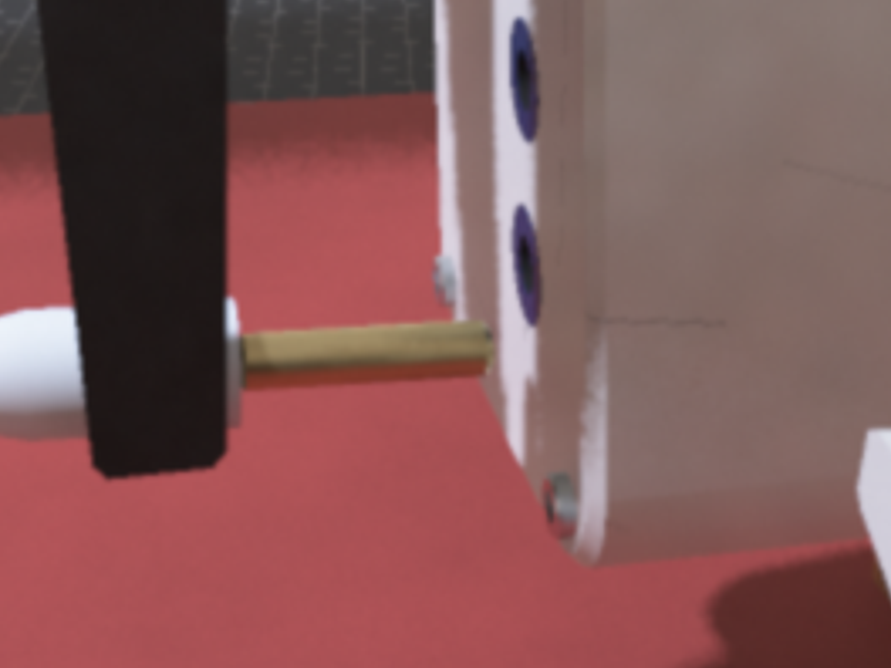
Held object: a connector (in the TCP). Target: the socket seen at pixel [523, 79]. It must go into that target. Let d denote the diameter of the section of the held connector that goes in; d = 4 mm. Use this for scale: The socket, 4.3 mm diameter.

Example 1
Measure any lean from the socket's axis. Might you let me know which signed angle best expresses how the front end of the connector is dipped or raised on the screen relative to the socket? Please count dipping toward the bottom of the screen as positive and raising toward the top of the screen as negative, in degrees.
+2°
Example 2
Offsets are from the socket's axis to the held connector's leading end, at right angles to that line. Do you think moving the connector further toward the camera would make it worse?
No
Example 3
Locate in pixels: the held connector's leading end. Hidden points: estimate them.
(489, 347)
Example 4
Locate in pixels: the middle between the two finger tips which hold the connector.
(150, 419)
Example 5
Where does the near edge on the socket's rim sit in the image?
(530, 77)
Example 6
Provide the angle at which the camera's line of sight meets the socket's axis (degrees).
78°
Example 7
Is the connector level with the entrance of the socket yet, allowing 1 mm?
no
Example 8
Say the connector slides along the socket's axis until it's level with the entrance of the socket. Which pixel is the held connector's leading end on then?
(532, 343)
